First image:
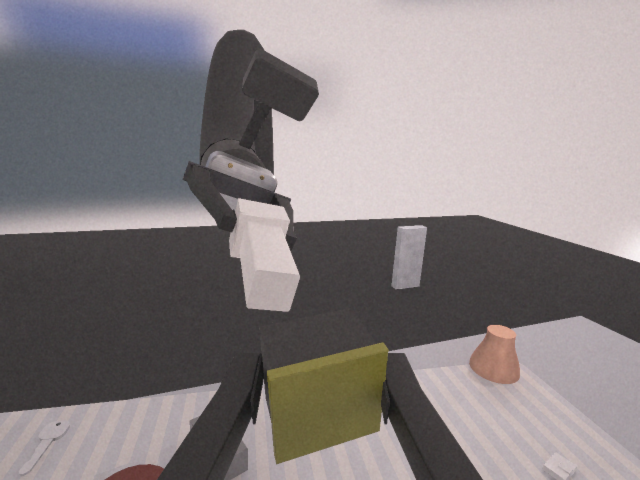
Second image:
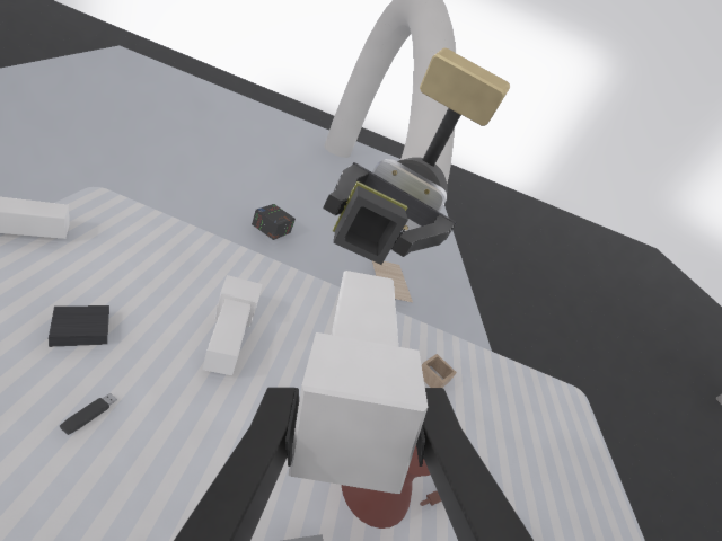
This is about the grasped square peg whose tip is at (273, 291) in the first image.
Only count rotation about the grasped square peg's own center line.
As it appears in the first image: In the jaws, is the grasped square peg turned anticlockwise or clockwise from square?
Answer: anticlockwise

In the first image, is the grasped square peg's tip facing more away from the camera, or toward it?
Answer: toward

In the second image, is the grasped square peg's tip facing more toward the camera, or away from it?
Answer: away
